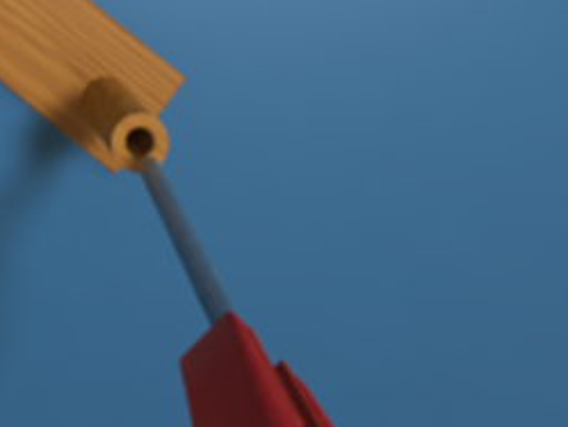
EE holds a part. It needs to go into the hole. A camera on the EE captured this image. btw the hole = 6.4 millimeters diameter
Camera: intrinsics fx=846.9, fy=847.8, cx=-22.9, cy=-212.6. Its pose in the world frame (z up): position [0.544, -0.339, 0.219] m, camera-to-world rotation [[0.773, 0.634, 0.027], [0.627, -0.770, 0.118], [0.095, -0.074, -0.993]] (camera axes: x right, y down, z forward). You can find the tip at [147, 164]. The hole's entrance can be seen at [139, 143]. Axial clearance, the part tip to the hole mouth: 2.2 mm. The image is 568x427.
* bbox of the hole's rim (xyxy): [125, 128, 154, 158]
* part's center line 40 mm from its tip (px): [214, 301]
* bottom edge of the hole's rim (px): [140, 158]
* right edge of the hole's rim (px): [154, 142]
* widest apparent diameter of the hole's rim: 30 px
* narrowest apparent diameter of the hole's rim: 28 px
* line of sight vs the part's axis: 35.4°
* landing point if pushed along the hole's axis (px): [144, 161]
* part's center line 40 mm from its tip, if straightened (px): [217, 251]
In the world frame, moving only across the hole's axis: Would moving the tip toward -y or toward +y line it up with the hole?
+y
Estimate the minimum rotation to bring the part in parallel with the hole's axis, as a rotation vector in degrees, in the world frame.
[-10, -7, 0]
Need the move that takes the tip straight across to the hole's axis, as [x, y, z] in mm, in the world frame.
[-3.2, 2.3, 0.0]
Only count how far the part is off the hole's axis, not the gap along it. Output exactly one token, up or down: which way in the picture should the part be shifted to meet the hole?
up
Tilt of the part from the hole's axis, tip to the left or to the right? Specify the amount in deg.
right, 0.5°
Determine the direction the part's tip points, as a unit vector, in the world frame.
[-0.13, 0.17, -0.98]
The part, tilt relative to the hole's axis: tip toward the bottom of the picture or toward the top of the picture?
up
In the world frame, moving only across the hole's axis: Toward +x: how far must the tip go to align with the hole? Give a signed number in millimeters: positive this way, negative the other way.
-3.2
